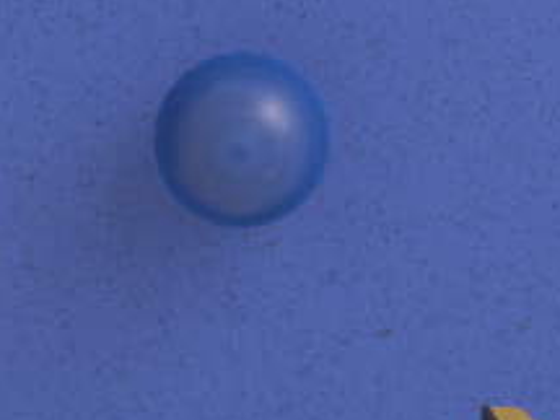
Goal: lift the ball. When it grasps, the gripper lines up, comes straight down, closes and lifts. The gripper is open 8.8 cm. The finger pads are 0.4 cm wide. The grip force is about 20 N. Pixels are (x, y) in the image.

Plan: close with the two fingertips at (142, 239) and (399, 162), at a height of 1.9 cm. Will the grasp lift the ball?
No.
